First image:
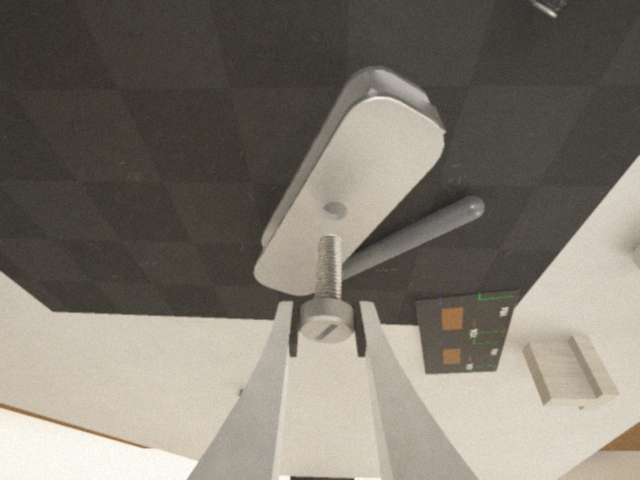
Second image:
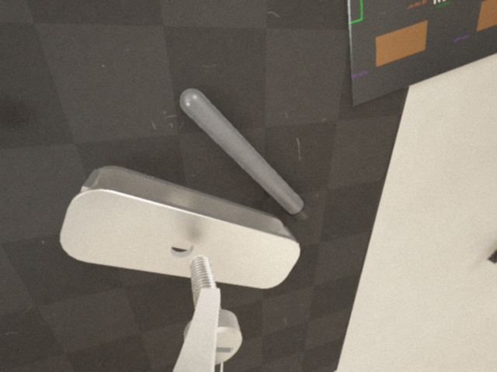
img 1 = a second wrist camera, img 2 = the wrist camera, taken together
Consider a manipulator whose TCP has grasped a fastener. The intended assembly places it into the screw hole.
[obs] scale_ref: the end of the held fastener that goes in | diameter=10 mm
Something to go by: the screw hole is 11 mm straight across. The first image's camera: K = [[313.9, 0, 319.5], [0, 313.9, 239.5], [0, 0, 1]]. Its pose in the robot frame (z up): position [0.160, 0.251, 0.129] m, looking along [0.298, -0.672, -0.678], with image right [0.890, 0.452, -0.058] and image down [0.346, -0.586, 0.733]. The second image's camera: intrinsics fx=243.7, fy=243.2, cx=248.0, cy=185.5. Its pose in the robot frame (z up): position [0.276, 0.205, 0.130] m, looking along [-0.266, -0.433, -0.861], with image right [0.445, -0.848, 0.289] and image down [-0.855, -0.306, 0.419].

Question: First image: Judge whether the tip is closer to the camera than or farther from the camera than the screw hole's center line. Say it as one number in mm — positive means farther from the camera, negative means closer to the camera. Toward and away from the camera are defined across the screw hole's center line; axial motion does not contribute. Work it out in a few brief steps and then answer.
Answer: The first image: tip at [330, 241], screw hole at [334, 211]
The second image: tip at [200, 262], screw hole at [182, 249]
Let g be the gap along the axis, d the offset away from the first image's camera, and s the offset to the right in the first image
s ≈ -1.3 mm
In the first image it looks 12.7 mm out along the axis: 0.67 g + 0.74 d + 0.01 s = 12.7
In the second image it looks 7.6 mm across the axis (right is positive): 1.0 d - 0.03 s = 7.6
Solving: g = 10.6 mm, d = 7.6 mm
Answer: 7.6
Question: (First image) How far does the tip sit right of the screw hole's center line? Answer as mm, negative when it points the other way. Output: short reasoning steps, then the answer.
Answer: Tip at [330, 241], screw hole at [334, 211]
Gap along the axis ≈ 10.6 mm
Pushed straight in, it lands at [331, 223]
Its miss has a component of 3.0 px left
Scale that way ≈ 2.27 px/mm
Offset = 3.0 / 2.27 = 1.3 mm
Answer: -1.3
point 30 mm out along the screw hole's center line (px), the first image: [332, 266]
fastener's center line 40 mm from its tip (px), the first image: [326, 328]
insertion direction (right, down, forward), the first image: [0.06, -0.73, 0.68]
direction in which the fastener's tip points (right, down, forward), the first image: [0.06, -0.73, 0.68]
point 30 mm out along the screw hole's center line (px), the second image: [186, 297]
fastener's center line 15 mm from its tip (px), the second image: [204, 287]
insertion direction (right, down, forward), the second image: [-0.29, -0.42, 0.86]
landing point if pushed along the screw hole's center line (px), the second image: [197, 248]
